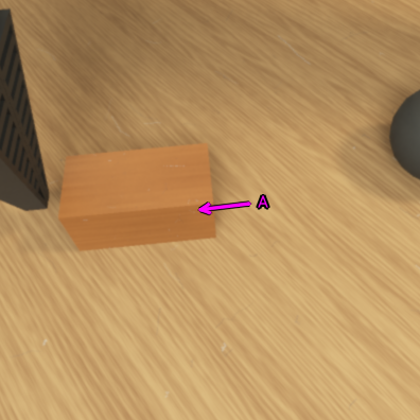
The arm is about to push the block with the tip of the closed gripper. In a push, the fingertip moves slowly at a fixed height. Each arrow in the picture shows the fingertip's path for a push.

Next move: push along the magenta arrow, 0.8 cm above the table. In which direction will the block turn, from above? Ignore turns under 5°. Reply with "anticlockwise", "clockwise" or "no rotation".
no rotation
